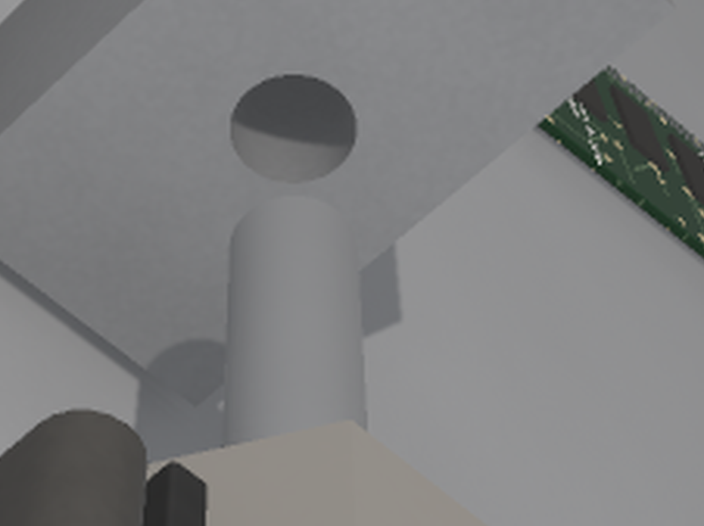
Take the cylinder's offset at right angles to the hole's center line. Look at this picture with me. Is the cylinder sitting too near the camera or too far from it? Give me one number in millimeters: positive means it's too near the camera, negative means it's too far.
+0.9 mm
